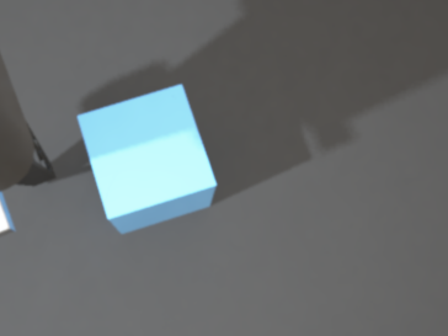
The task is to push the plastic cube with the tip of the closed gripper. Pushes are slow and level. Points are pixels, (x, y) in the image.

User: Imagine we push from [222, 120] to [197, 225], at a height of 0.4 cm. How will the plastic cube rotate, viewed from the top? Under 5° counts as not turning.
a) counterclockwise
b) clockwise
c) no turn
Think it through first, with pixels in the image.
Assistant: In the image, it goes mostly down.
The center of mass is at [149, 165]. Projected to the push's height, it's at [151, 175].
The push's line passes right of the center of mass.
Pushing down, right of the center of mass, turns it clockwise.
Answer: b
